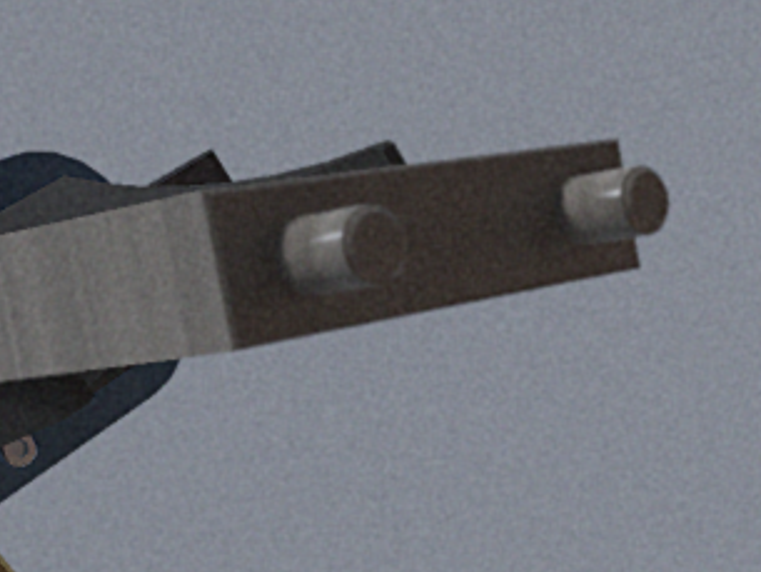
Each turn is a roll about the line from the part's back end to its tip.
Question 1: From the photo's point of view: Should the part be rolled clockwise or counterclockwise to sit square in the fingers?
counterclockwise
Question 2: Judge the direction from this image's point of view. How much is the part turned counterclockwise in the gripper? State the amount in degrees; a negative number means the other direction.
-20
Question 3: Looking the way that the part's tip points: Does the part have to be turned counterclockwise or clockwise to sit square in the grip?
clockwise
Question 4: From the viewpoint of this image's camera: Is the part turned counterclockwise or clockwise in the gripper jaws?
clockwise
